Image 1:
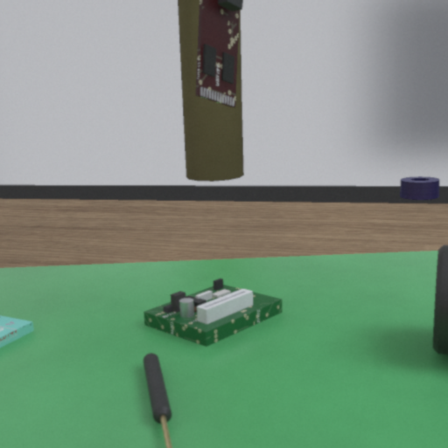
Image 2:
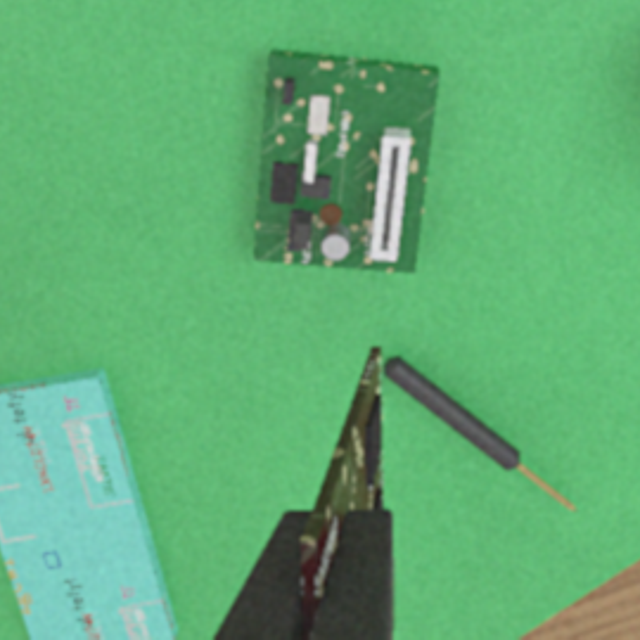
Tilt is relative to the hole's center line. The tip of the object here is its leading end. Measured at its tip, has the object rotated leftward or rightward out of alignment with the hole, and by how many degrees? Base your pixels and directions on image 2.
Rightward, 5°

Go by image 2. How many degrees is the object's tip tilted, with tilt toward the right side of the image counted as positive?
5°

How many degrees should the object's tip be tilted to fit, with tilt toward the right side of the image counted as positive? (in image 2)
-5°

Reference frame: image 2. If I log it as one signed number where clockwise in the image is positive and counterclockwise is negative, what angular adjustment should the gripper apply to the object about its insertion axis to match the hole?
8°

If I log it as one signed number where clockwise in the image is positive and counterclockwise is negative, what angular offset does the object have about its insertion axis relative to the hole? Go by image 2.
-8°

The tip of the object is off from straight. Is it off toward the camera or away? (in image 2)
away
